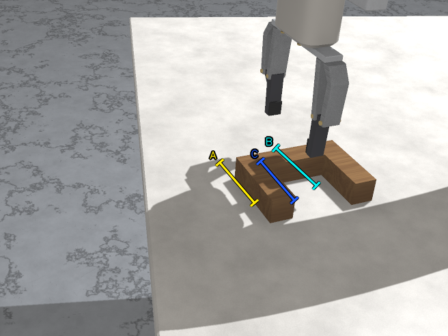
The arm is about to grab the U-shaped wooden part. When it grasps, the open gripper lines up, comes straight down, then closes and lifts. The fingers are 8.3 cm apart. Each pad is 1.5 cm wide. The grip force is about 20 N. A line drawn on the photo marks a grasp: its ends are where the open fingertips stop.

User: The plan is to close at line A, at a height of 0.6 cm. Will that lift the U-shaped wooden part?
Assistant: No.
